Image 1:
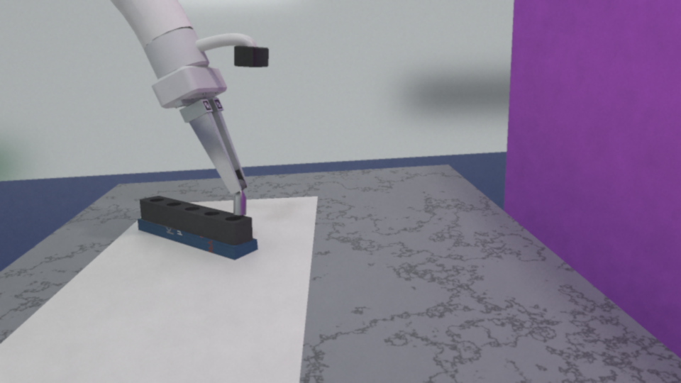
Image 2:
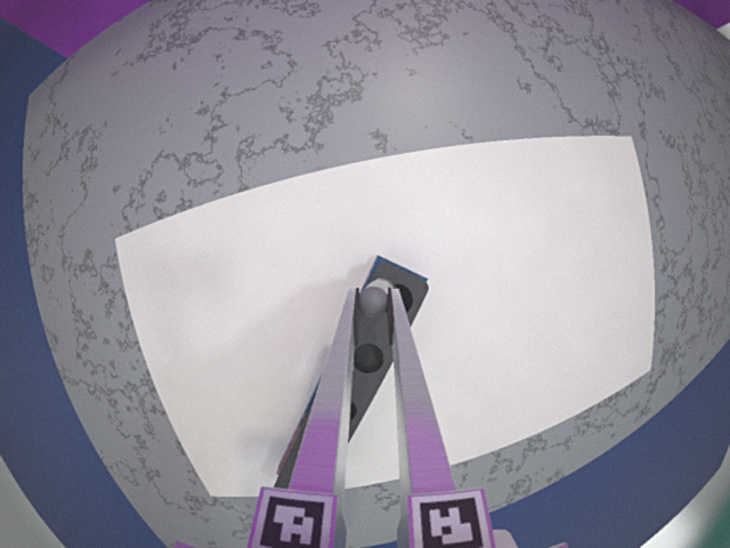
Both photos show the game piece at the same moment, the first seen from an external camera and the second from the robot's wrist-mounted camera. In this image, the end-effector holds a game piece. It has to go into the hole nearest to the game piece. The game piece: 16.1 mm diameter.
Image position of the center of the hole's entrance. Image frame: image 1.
(233, 218)
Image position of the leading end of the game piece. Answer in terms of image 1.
(239, 214)
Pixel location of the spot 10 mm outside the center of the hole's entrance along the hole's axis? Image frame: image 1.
(232, 211)
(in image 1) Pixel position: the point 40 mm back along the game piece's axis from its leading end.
(240, 183)
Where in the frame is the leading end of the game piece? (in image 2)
(383, 291)
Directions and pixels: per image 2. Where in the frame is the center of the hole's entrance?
(396, 300)
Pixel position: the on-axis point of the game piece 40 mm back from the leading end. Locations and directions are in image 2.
(372, 302)
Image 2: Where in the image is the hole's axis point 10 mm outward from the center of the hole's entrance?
(398, 302)
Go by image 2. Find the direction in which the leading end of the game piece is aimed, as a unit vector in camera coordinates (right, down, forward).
[0.18, -0.07, 0.98]
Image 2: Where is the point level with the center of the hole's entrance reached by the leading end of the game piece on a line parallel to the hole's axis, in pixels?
(383, 290)
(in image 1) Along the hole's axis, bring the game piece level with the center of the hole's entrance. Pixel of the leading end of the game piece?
(240, 217)
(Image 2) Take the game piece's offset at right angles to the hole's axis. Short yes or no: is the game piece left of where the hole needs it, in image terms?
Yes
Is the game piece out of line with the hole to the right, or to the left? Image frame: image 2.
left
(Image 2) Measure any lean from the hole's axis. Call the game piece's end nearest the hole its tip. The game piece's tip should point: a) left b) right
a
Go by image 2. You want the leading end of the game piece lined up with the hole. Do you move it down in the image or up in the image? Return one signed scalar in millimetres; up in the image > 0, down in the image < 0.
-6
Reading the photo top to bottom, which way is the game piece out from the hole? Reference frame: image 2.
Toward the top
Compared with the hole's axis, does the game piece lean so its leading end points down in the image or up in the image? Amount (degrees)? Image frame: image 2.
Up, 1 degree
